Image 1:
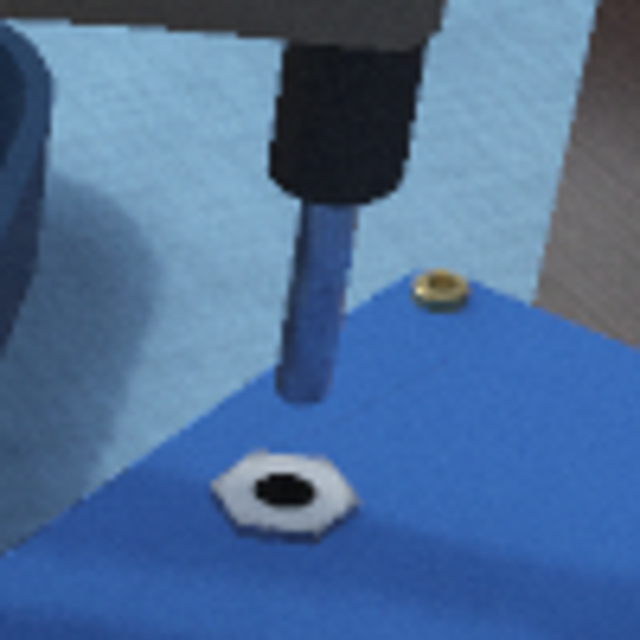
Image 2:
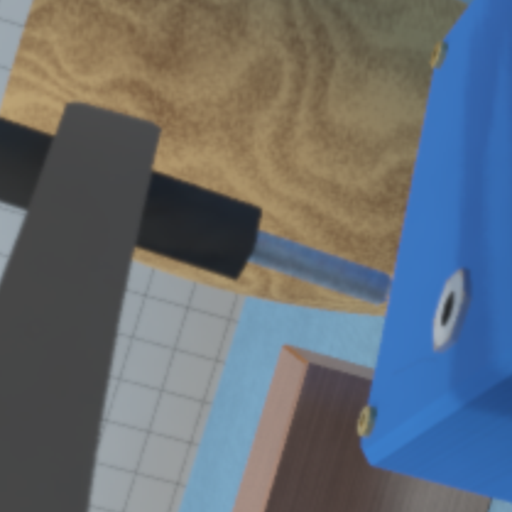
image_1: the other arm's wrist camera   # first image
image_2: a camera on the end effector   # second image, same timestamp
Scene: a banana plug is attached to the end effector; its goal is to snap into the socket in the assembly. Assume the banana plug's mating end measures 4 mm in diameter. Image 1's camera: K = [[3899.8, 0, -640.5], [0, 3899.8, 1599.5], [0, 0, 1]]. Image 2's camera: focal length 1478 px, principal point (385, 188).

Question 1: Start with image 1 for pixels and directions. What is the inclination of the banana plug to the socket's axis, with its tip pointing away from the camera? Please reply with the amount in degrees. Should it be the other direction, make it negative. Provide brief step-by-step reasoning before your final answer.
If it were straight, the banana plug would be seen about 58° from end-on
It's seen about 55° from end-on
Its rear end leans 58 - 55 = 3° towards the camera, so its tip points away from the camera
Answer: 3
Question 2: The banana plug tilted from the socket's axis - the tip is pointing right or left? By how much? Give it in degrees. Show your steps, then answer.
Tip at (301, 395)
20 mm back along its center line: (340, 141)
If it were straight, that would be at (344, 132)
The difference has a component of 3.0 px left
At about 15.2 px/mm, that's 3.0 / 15.2 = 0.2 mm
Its rear end leans asin(0.2 / 20) = 1° that way, so its tip points right
Answer: 1° right
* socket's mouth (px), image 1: (284, 491)
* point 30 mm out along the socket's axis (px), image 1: (349, 103)
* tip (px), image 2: (387, 291)
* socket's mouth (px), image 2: (448, 309)
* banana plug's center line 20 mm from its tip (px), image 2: (231, 238)
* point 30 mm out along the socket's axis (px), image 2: (211, 239)
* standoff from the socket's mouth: 7.9 mm
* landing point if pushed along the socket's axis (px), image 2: (448, 309)
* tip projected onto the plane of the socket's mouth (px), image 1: (284, 491)
